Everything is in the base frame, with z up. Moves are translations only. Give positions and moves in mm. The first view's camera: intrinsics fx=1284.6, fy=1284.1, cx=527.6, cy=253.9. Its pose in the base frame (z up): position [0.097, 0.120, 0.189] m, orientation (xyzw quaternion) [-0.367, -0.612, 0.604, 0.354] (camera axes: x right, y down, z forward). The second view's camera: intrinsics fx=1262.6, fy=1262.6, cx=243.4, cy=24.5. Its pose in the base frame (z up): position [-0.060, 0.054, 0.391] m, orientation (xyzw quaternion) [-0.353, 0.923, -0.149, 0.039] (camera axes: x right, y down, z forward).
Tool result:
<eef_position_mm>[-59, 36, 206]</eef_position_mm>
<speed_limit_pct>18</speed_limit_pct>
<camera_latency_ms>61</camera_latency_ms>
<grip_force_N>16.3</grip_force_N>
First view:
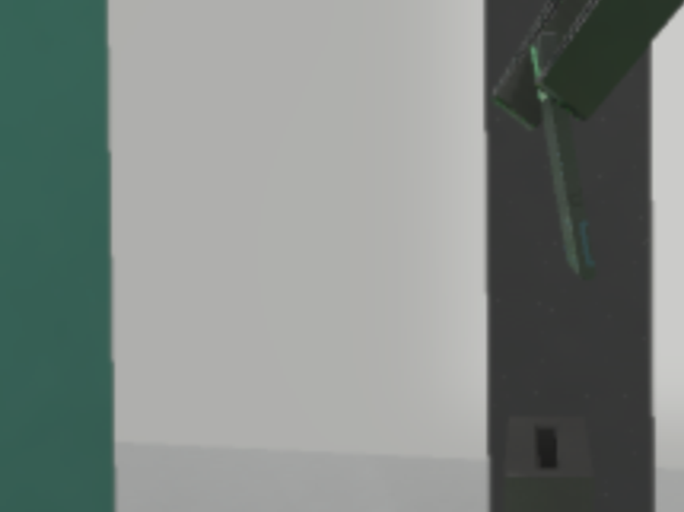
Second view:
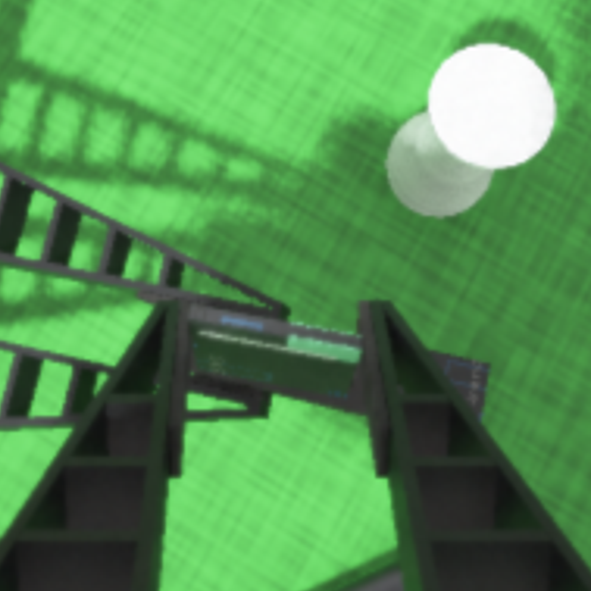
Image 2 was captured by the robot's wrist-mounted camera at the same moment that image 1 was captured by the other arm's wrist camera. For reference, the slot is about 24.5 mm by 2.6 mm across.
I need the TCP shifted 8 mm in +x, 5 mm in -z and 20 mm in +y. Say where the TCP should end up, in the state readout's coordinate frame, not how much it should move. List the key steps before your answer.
Now at [-59, 36, 206]
Move by [8, 20, -5]
x: -59 + 8 = -51
y: 36 + 20 = 56
z: 206 - 5 = 201
Answer: [-51, 56, 201]
